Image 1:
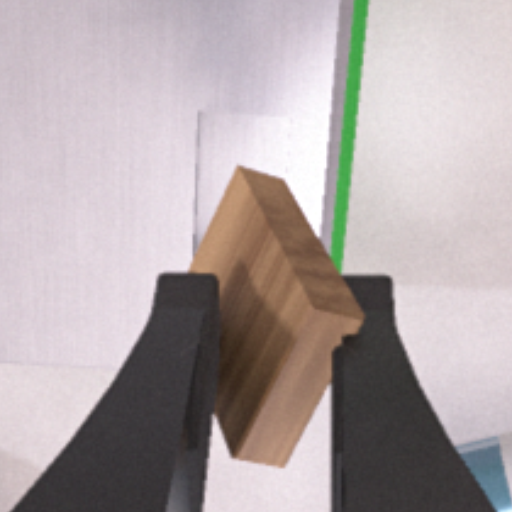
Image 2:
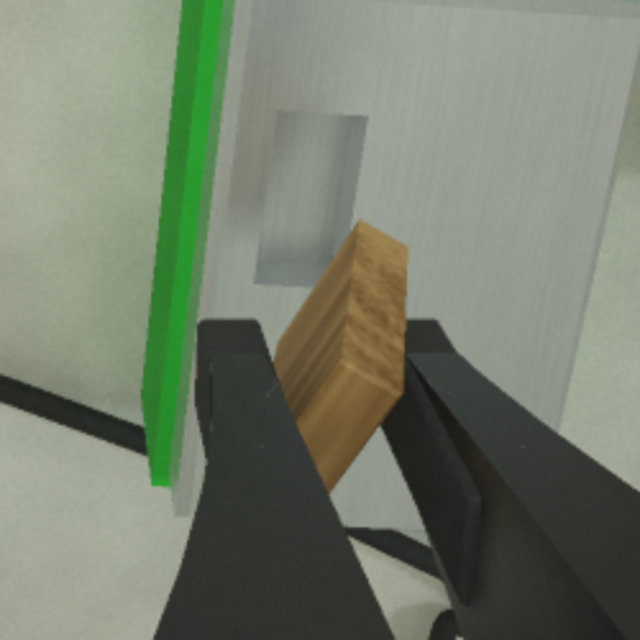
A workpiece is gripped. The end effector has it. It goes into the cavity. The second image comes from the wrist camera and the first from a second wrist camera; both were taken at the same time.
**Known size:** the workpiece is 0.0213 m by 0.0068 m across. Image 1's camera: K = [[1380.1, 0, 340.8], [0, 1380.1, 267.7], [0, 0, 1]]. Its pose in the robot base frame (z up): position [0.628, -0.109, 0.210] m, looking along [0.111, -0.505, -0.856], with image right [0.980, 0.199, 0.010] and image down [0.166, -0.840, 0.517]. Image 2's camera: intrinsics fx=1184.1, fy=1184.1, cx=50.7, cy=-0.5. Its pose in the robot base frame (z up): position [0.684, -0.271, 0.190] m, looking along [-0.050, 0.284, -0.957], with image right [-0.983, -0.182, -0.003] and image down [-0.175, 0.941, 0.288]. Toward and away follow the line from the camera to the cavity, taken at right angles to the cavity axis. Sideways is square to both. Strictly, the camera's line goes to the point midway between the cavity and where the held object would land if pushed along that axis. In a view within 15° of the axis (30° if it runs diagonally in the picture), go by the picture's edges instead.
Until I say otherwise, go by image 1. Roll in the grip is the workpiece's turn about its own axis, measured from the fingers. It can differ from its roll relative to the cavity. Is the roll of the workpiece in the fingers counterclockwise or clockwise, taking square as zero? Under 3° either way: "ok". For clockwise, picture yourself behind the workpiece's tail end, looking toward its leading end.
clockwise
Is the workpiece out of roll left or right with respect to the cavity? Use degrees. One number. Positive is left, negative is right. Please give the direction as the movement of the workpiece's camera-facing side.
-21
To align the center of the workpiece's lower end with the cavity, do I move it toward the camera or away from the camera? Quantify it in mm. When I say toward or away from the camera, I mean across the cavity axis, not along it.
away, 4.0 mm
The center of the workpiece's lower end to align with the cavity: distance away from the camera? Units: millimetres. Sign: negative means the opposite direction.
+4.0
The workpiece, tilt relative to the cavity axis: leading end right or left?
left
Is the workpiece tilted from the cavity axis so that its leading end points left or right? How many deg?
left, 17°
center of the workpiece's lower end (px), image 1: [227, 240]
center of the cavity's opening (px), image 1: [239, 201]
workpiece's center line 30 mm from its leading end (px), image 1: [290, 373]
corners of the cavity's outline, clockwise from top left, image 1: [197, 110], [291, 117], [278, 286], [191, 280]
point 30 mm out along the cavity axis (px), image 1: [226, 317]
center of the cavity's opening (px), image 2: [309, 202]
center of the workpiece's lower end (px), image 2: [341, 294]
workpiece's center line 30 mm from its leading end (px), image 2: [321, 433]
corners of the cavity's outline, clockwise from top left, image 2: [276, 110], [368, 116], [341, 289], [253, 284]
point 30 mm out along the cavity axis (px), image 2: [362, 317]
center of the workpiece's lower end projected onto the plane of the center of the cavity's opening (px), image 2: [312, 228]
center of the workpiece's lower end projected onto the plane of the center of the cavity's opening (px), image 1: [234, 176]
